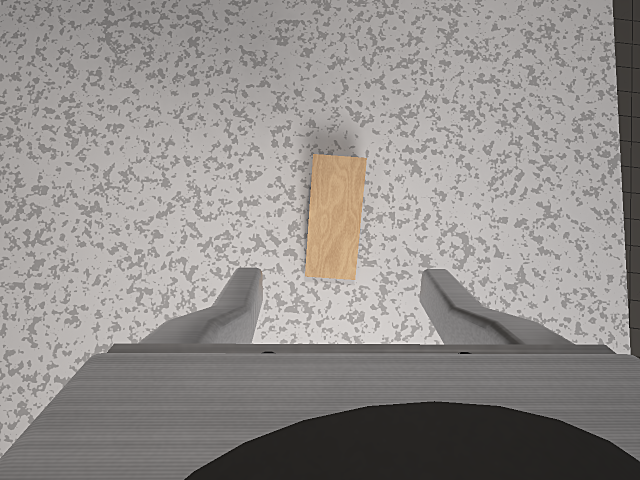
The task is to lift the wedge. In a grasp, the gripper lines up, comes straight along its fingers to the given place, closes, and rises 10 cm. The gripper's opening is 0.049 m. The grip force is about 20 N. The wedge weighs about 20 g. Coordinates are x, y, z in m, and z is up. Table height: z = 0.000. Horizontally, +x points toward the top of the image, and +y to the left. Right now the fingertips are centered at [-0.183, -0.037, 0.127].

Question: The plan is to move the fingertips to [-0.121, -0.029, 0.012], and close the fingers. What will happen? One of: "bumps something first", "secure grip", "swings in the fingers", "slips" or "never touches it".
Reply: bumps something first

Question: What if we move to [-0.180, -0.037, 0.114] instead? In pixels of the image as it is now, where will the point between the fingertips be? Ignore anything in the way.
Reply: [336, 277]

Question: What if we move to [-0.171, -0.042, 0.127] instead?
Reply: [356, 249]
